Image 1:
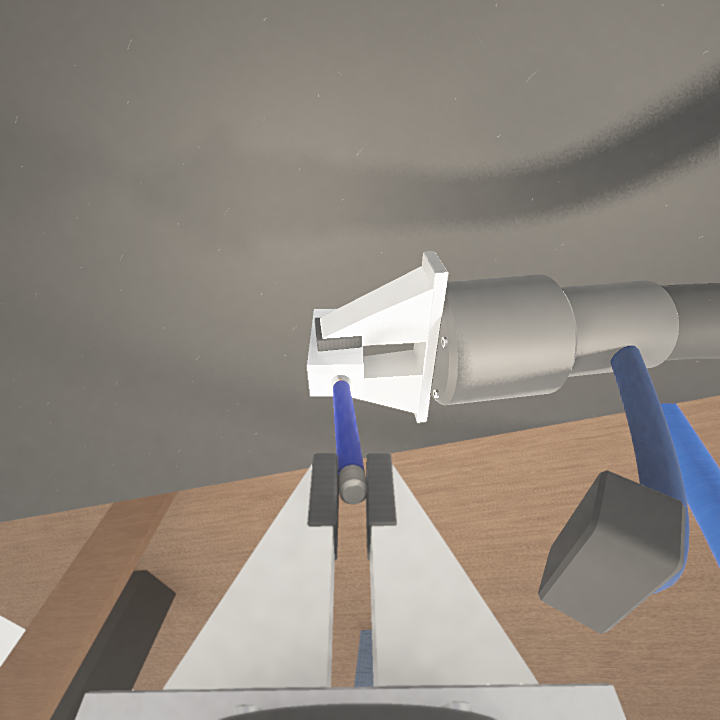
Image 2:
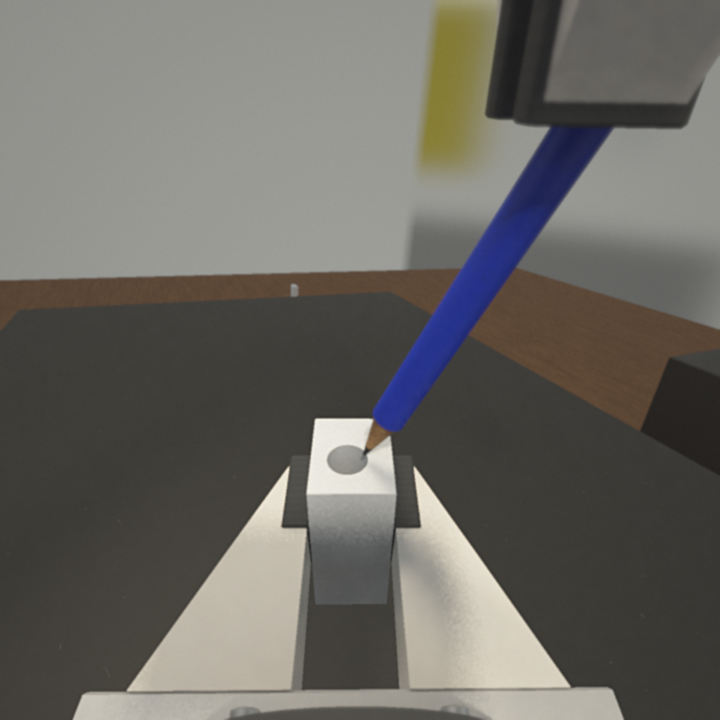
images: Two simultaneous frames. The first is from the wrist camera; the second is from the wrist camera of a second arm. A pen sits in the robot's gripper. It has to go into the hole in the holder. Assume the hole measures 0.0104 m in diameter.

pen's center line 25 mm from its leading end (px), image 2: (411, 383)
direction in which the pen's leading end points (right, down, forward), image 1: [-0.08, -0.30, 0.95]
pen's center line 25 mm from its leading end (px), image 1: (342, 398)
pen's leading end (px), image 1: (340, 378)
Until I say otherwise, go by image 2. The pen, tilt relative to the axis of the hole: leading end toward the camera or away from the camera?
away
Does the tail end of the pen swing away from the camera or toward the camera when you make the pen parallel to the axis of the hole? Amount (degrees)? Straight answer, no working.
4 degrees away
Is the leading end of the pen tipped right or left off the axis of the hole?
left
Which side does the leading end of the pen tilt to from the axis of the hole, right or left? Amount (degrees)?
23 degrees left
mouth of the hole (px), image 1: (341, 382)
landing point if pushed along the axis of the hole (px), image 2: (364, 458)
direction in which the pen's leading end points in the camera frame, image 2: [-0.40, 0.73, 0.55]
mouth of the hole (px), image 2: (347, 459)
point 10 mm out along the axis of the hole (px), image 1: (340, 397)
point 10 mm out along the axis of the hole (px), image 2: (347, 429)
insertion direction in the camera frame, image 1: [-0.01, -0.65, 0.76]
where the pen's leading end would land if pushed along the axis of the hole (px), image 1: (340, 376)
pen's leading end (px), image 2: (364, 454)
